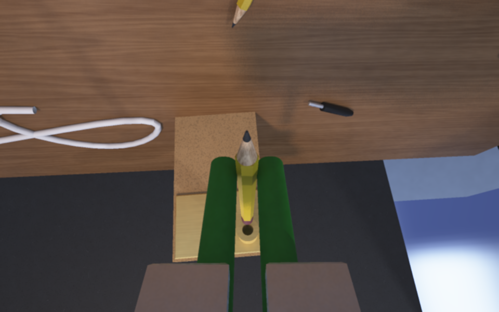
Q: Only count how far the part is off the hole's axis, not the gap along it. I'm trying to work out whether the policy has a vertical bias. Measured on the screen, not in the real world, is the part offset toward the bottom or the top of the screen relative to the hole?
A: Top
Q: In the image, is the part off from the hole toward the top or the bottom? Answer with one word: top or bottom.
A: top
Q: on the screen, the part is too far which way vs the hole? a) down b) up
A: b
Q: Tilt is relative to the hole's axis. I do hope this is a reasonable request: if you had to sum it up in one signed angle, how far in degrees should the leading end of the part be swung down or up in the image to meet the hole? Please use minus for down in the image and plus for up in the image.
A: +3°
